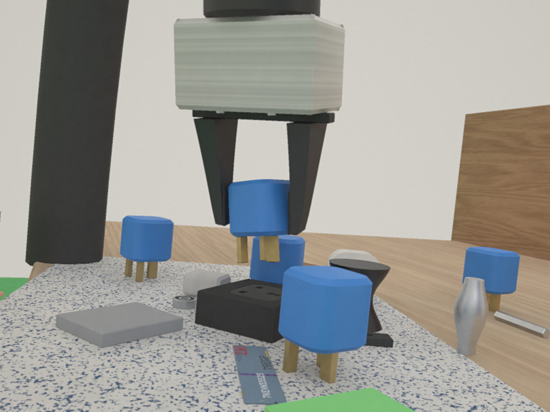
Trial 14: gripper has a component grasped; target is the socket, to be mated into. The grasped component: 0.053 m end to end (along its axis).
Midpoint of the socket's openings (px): (263, 292)
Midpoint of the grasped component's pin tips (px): (264, 261)
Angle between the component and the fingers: 15°
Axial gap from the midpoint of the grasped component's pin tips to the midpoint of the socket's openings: 20.1 mm
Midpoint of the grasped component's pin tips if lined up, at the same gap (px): (266, 262)
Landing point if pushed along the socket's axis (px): (261, 291)
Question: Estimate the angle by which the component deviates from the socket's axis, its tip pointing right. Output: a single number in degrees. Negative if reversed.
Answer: 8
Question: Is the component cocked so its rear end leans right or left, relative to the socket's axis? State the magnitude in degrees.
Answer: Left, 8°
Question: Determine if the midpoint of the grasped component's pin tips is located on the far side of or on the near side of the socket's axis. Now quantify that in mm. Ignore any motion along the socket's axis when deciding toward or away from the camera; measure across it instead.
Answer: Hard to tell from this view: probably between 2.0 mm to the near side and 12.0 mm to the far side. A closer look or another angle would help.
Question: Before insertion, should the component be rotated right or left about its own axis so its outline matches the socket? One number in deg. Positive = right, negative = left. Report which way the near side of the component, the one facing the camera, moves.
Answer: 14
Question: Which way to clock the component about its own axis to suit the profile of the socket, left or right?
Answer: Right
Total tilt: 9°
